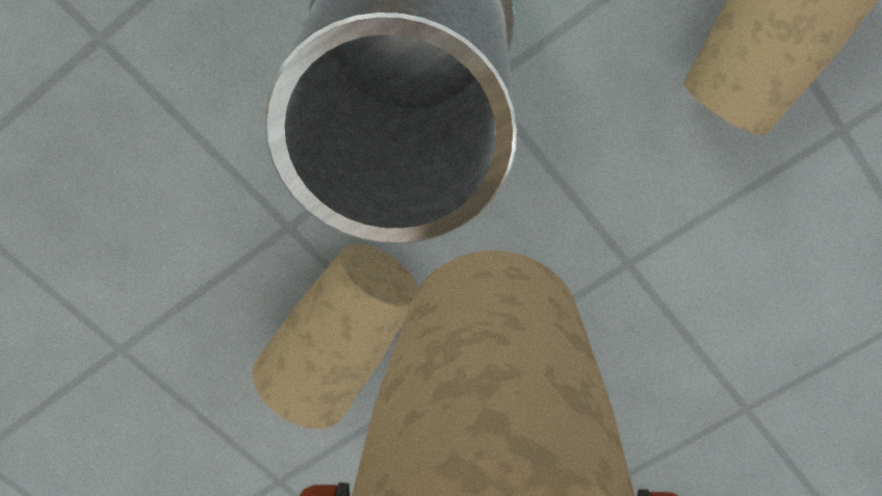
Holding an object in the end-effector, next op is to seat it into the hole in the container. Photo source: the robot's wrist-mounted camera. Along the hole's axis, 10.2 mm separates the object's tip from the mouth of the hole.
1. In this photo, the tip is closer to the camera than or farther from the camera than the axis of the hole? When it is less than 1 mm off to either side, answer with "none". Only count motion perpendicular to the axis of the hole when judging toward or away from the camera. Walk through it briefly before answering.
Tip at (493, 327), hole at (390, 136)
Gap along the axis ≈ 10.2 mm
Pushed straight in, it lands at (491, 281)
Its miss has a component of 138.2 px farther from the camera
Scale that way ≈ 7.07 px/mm
Offset = 138.2 / 7.07 = 19.5 mm
Answer: Farther
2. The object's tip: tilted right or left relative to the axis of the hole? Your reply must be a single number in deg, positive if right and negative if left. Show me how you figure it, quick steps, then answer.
Tip at (493, 327)
20 mm back along its center line: (493, 433)
If it were straight, that would be at (497, 443)
The difference has a component of 5.0 px left
At about 9.9 px/mm, that's 5.0 / 9.9 = 0.5 mm
Its rear end leans asin(0.5 / 20) = 1° that way, so its tip points right
Answer: 1
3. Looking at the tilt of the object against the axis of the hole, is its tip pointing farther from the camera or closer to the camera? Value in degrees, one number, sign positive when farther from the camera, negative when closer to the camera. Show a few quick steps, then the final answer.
If it were straight, the object would be seen about 36° from end-on
It's seen about 32° from end-on
Its rear end leans 36 - 32 = 4° closer to the camera, so its tip points farther from the camera
Answer: 4
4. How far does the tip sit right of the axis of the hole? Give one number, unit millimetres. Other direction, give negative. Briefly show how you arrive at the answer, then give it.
Tip at (493, 327), hole at (390, 136)
Gap along the axis ≈ 10.2 mm
Pushed straight in, it lands at (491, 281)
Its miss has a component of 108.3 px right
Scale that way ≈ 8.06 px/mm
Offset = 108.3 / 8.06 = 13.4 mm
Answer: 13.4
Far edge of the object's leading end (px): (486, 397)
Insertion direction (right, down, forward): [-0.02, -0.48, 0.88]
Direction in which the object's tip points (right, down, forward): [0.00, -0.42, 0.91]
